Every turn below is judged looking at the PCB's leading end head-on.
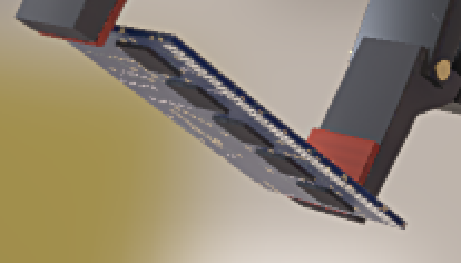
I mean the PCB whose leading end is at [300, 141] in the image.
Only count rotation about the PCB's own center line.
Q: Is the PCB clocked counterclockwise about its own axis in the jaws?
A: no
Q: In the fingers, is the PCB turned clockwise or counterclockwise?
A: clockwise
